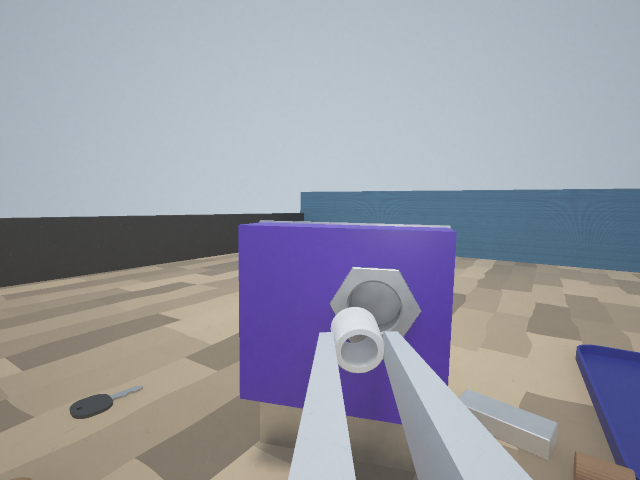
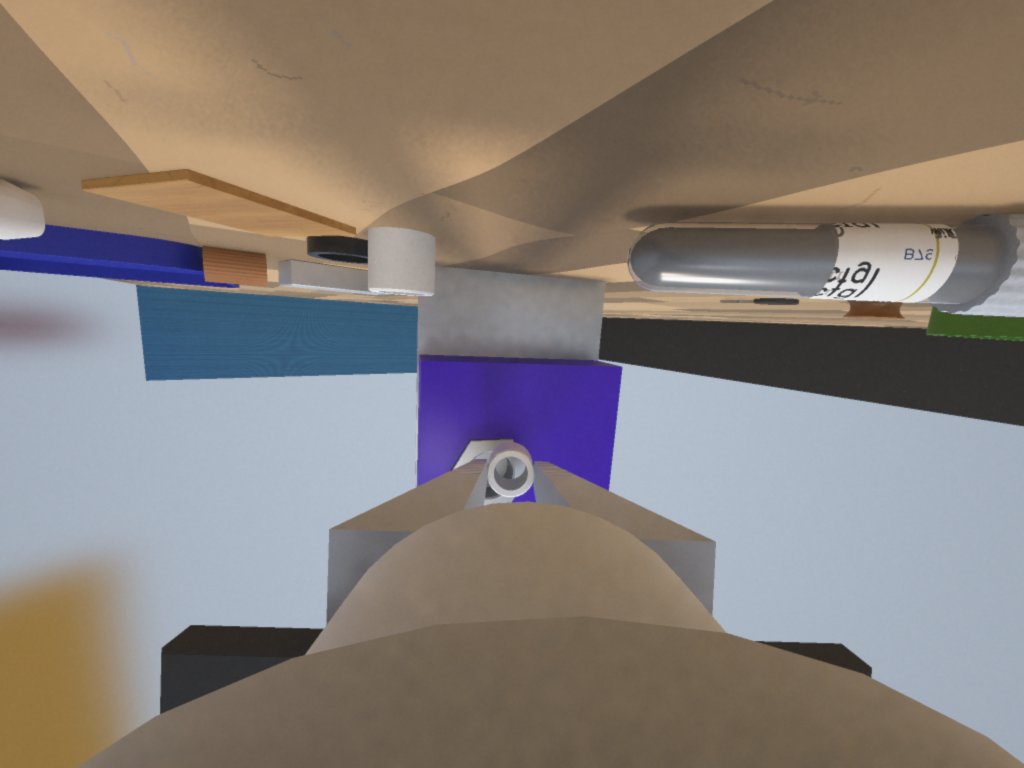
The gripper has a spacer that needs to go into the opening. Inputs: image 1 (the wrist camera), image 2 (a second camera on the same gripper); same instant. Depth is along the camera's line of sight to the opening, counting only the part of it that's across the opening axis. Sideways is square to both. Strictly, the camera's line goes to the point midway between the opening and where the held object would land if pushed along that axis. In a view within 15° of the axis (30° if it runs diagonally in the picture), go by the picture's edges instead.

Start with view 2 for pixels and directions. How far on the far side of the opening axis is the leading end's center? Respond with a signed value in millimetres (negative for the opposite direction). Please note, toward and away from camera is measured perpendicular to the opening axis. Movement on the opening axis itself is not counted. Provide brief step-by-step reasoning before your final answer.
View 2: leading end at (510, 463), opening at (490, 475)
View 1: leading end at (353, 328), opening at (373, 307)
Let g be the gap along the axis, d the offset away from view 2's camera, and s the offset to the right in view 2
s ≈ 12.5 mm
In view 2 it looks -0.2 mm out along the axis: 0.45 g + 0.89 d - 0.06 s = -0.2
In view 1 it looks 12.7 mm out along the axis: 0.3 g - 0.67 d + 0.69 s = 12.7
Solving: g = 7.0 mm, d = -2.9 mm
=> -2.9
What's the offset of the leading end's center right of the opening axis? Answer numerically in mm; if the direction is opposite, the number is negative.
12.5
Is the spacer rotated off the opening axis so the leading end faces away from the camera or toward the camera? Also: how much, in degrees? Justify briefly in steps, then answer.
Leading end at (510, 463)
20 mm back along its center line: (510, 473)
If it were straight, that would be at (521, 479)
The difference has a component of 9.9 px toward the camera
At about 1.87 px/mm, that's 9.9 / 1.87 = 5.3 mm
Its tail end leans asin(5.3 / 20) = 15° that way, so its leading end points away from the camera
=> 15 deg away
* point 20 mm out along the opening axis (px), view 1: (370, 320)
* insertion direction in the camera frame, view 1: [0.24, -0.09, 0.97]
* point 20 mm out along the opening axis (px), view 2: (498, 491)
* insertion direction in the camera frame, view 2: [-0.27, -0.18, 0.95]
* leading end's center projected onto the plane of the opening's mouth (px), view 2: (506, 458)
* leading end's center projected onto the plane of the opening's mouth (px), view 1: (355, 323)
